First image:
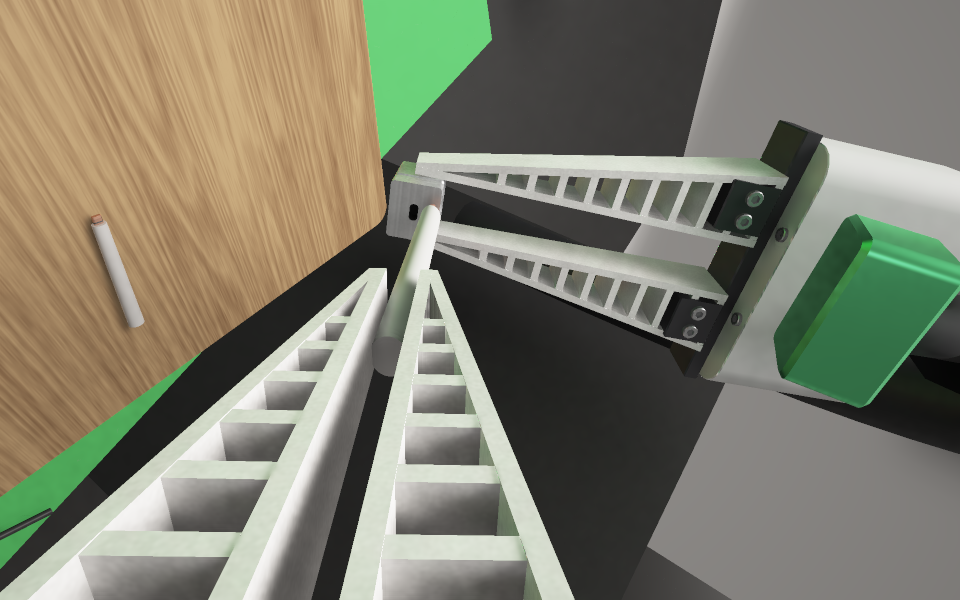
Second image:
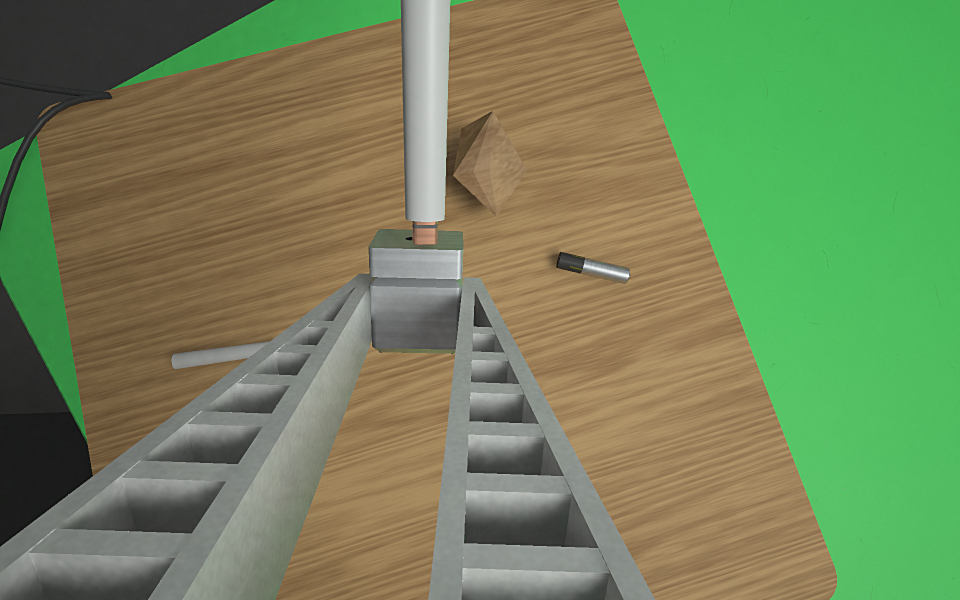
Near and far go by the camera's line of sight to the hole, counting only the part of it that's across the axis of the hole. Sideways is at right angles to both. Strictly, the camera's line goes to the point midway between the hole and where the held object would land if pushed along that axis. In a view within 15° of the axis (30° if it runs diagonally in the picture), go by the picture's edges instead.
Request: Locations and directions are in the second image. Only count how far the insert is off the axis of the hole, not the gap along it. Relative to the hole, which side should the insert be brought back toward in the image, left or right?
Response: Left
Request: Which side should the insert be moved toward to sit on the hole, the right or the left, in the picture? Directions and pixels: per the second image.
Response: left
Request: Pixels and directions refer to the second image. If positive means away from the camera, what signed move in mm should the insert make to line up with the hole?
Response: +6.1 mm
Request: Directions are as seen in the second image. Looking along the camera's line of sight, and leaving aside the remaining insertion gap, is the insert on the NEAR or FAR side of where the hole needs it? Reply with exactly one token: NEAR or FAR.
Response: NEAR
